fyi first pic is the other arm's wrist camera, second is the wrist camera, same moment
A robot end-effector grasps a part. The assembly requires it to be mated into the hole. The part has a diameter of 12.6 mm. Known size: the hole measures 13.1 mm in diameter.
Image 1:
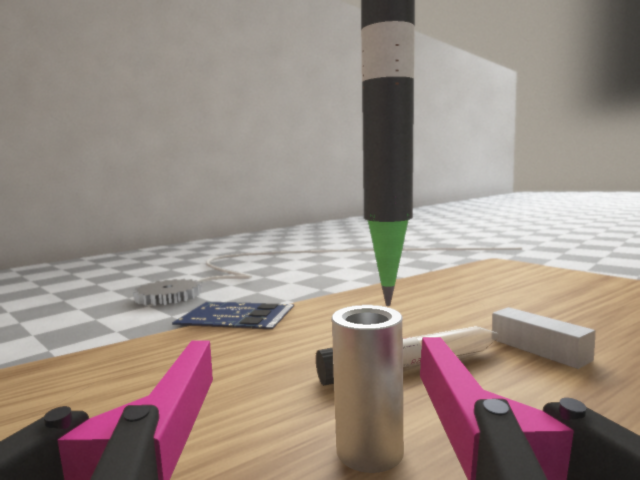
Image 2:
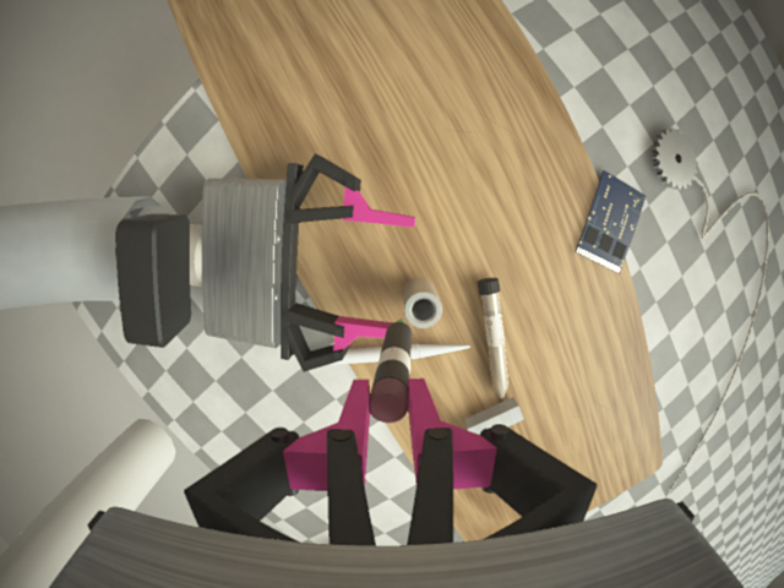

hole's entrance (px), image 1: x=366, y=315
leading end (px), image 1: x=388, y=305
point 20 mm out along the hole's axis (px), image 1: x=365, y=250
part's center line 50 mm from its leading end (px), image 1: x=387, y=114
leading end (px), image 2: x=400, y=319
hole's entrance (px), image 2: x=423, y=310
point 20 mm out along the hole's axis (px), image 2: x=425, y=321
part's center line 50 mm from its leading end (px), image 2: x=395, y=354
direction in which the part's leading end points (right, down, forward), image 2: [0.07, -0.23, 0.97]
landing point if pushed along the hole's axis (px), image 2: x=400, y=315
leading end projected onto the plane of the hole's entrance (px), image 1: x=388, y=329

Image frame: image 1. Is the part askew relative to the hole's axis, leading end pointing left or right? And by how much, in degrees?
left, 1°

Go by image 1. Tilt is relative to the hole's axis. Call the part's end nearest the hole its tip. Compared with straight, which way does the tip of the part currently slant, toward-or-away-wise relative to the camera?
Away from the camera

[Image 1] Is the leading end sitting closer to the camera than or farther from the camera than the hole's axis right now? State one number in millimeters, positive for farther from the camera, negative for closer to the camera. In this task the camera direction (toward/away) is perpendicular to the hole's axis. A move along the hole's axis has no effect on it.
-11.4

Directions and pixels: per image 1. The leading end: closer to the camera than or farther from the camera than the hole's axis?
closer

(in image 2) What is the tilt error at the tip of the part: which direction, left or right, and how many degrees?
Right, 3°
